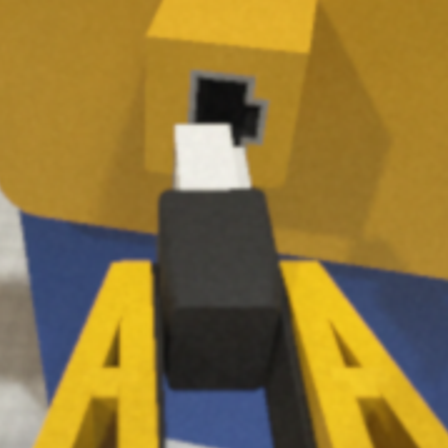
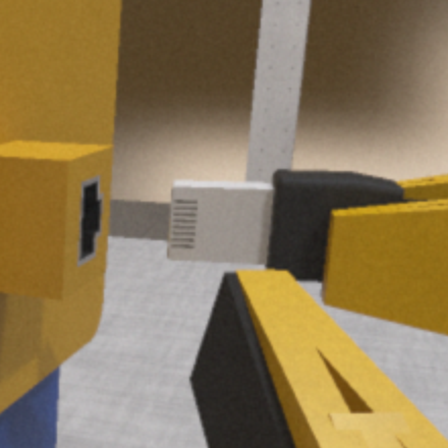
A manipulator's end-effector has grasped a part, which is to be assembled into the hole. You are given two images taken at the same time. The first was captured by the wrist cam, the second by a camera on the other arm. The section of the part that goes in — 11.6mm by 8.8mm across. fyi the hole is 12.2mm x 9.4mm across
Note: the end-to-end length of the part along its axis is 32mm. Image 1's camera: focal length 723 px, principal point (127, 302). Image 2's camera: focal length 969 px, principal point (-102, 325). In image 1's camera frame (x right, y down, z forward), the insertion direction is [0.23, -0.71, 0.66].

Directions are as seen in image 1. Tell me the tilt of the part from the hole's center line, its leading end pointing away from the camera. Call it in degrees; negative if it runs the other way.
3

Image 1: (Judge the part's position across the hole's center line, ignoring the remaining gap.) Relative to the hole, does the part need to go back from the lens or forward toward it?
Back from the lens, 1.4 mm.

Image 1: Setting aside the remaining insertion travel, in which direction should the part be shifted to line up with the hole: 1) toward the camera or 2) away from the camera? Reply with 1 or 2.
2

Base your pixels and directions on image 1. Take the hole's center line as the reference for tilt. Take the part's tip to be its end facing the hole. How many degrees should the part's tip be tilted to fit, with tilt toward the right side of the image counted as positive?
13°

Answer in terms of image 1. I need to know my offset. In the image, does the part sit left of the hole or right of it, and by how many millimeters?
Left of it, 0.9 mm

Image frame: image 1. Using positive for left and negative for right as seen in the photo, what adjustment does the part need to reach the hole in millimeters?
-0.9 mm
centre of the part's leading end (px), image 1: (198, 162)
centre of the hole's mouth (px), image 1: (218, 117)
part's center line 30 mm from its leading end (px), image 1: (218, 336)
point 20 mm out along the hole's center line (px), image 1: (195, 203)
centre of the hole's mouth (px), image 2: (88, 220)
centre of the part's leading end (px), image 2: (169, 219)
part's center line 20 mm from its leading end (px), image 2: (305, 225)
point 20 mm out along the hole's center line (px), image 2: (211, 232)
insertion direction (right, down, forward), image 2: [-0.87, -0.14, 0.48]
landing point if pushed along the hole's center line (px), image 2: (87, 212)
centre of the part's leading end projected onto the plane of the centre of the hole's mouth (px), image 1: (214, 107)
